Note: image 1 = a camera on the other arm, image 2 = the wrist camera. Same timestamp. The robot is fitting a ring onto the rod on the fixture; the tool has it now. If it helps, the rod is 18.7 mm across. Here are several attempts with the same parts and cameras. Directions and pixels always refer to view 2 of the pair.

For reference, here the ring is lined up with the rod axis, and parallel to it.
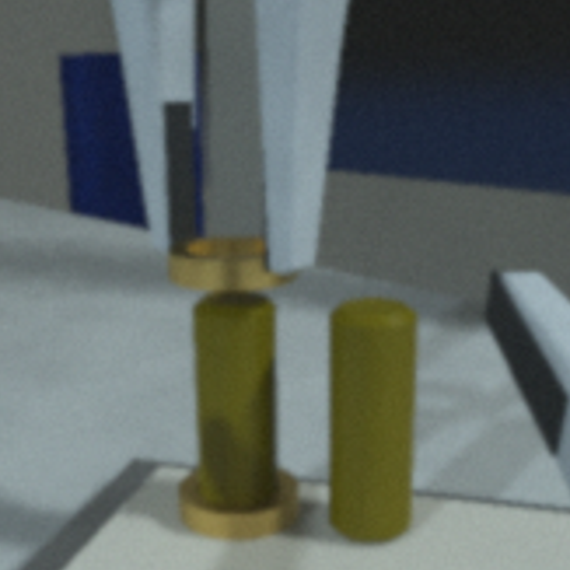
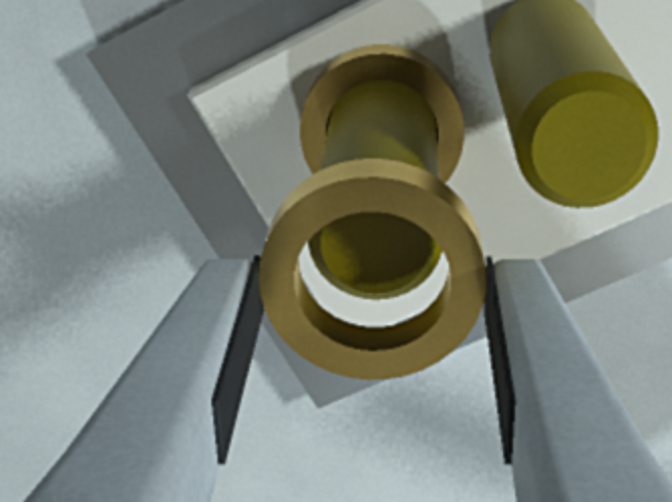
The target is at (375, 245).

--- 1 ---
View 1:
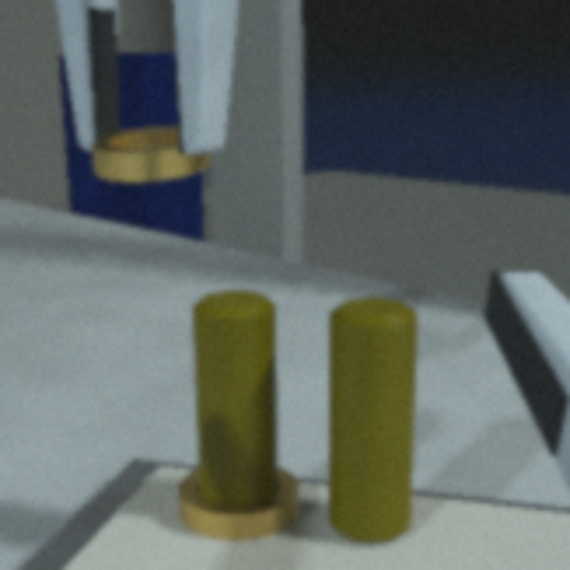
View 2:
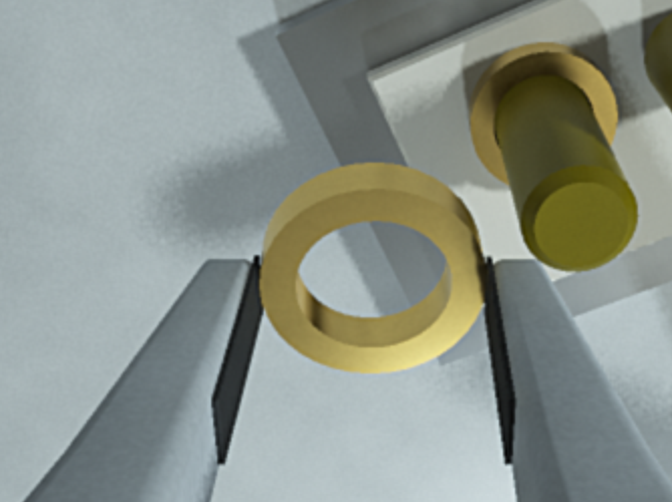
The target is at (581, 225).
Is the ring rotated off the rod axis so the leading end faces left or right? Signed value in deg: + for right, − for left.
-1.6
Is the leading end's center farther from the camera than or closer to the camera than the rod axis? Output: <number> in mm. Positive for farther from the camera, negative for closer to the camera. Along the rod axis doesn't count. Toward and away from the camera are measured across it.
-14.4
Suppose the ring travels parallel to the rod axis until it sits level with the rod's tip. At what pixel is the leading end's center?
(374, 178)

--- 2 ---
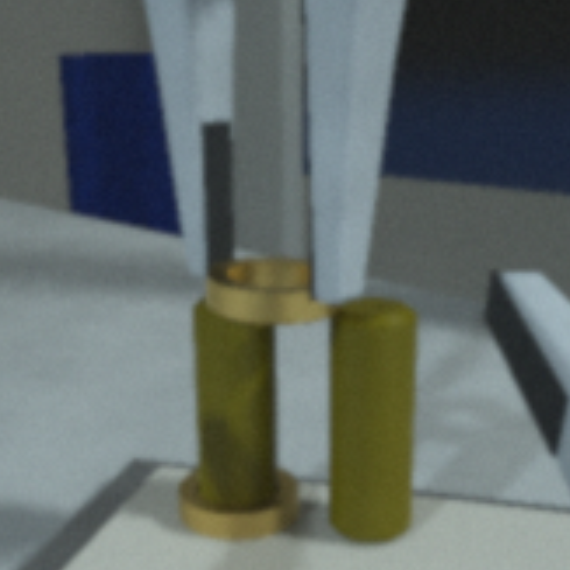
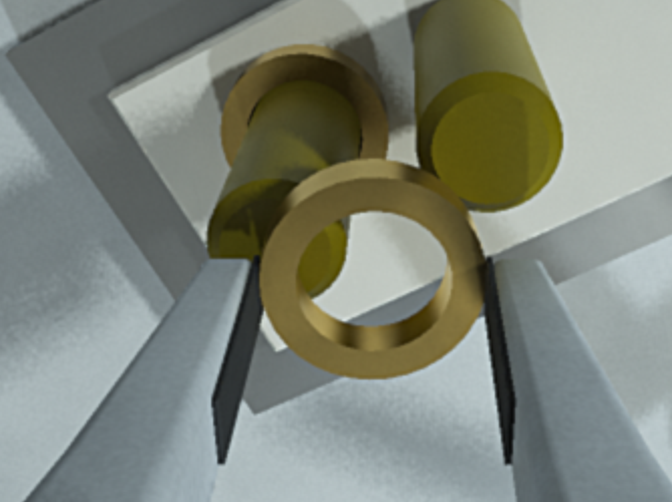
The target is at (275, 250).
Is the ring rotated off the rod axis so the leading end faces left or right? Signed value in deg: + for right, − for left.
-3.7
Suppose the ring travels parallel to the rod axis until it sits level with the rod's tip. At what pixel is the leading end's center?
(372, 257)
